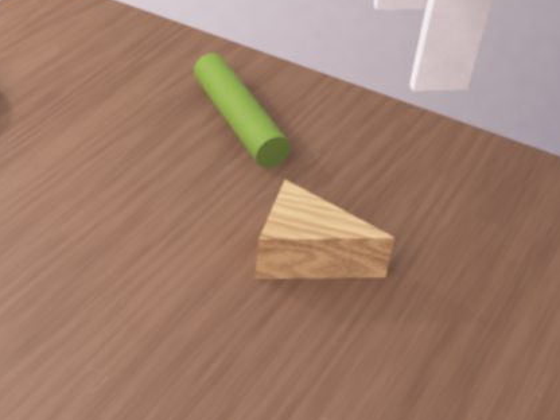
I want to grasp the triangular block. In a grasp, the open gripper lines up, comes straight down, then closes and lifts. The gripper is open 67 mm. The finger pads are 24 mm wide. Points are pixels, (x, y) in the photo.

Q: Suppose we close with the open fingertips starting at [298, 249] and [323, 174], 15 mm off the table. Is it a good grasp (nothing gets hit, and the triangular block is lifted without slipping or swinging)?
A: No.
